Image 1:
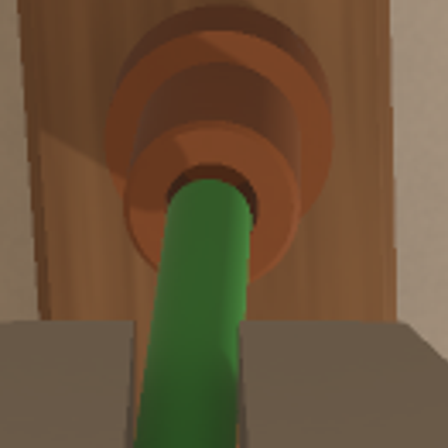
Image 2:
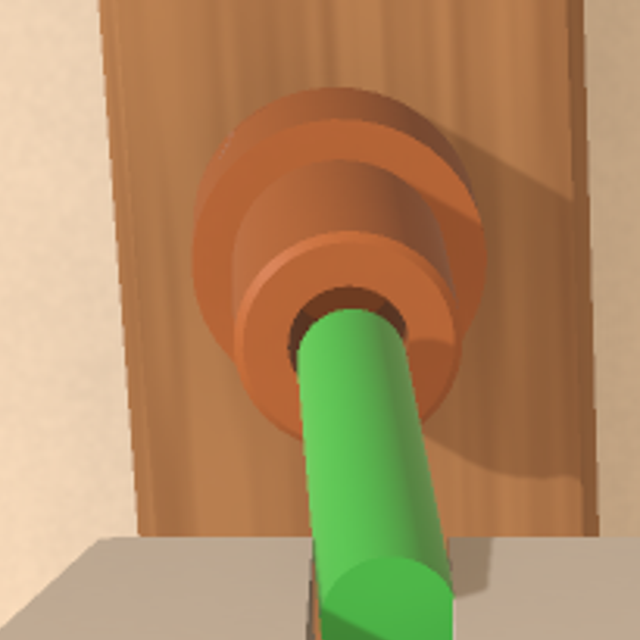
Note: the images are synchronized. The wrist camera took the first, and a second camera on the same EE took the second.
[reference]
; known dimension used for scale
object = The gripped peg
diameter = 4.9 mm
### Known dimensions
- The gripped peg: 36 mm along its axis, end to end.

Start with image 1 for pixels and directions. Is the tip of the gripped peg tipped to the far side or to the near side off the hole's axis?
Near side

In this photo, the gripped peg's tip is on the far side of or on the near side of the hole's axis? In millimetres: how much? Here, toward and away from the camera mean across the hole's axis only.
0.1 mm to the near side
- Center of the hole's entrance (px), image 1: (211, 208)
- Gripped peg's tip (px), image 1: (208, 219)
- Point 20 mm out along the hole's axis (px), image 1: (198, 326)
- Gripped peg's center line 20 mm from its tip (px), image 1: (194, 357)
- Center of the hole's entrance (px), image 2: (348, 344)
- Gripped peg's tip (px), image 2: (351, 362)
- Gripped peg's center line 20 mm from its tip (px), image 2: (370, 490)
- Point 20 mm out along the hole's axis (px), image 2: (365, 491)
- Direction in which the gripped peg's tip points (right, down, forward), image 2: [-0.04, -0.29, 0.96]
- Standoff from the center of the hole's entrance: 2.3 mm
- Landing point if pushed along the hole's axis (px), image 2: (350, 346)
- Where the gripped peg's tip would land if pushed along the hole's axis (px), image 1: (210, 207)

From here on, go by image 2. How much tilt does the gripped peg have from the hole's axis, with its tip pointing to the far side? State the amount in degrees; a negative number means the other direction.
3
